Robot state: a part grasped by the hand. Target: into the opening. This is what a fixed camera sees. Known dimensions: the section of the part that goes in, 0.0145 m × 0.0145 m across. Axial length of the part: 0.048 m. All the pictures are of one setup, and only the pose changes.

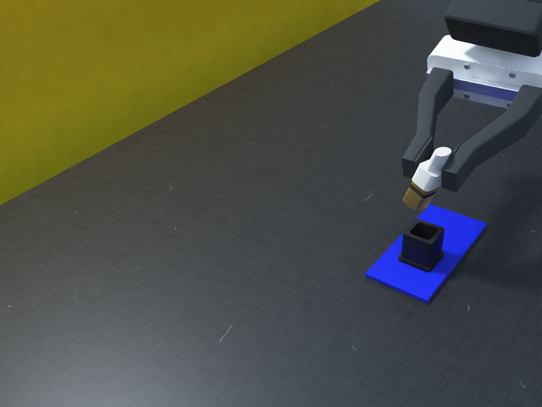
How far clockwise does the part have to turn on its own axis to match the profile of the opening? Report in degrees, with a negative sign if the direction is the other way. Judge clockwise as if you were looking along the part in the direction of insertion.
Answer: -12
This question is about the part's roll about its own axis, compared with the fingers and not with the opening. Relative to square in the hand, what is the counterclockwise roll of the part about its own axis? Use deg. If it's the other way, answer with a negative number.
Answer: -12
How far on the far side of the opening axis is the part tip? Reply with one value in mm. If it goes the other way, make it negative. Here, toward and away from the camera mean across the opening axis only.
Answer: 3.9
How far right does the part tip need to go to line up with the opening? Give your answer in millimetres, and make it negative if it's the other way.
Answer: 8.5
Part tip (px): (414, 203)
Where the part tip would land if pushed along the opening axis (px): (412, 226)
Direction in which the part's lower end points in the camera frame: [-0.22, 0.72, 0.65]

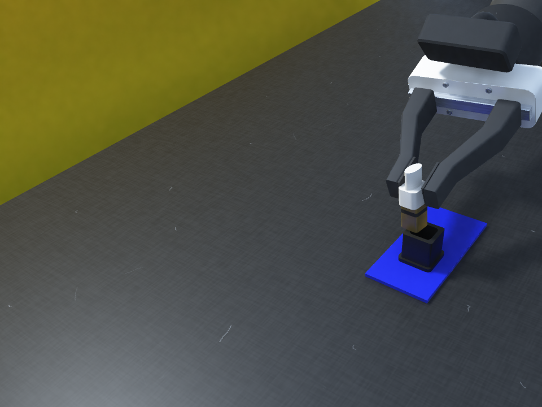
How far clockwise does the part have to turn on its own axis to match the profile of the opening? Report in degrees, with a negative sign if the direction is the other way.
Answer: -9
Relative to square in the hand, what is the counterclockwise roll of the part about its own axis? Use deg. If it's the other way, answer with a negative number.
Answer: -8
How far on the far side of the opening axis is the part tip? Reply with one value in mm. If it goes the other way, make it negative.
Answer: 3.3
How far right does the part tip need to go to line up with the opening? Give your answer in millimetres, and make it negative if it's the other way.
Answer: 7.1
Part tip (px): (414, 226)
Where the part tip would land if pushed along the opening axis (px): (414, 227)
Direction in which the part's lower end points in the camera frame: [0.14, 0.86, 0.50]

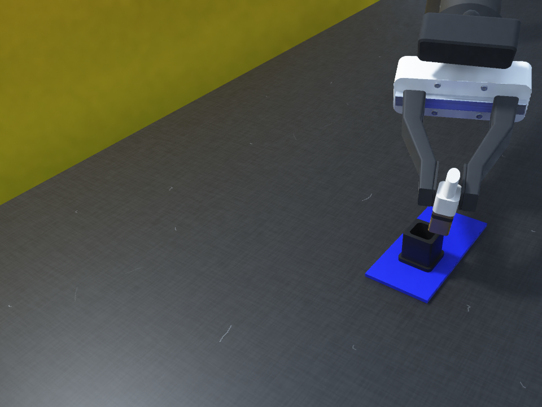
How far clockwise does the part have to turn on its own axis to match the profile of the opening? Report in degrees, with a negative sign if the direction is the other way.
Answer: 17
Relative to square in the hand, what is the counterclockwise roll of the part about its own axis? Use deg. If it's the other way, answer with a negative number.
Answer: -4
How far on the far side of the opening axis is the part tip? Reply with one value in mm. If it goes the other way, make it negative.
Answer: -4.0
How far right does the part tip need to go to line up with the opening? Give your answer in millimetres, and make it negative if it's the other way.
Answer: -10.3
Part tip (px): (439, 227)
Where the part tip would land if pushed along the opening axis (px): (438, 236)
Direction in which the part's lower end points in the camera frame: [0.00, 0.74, 0.67]
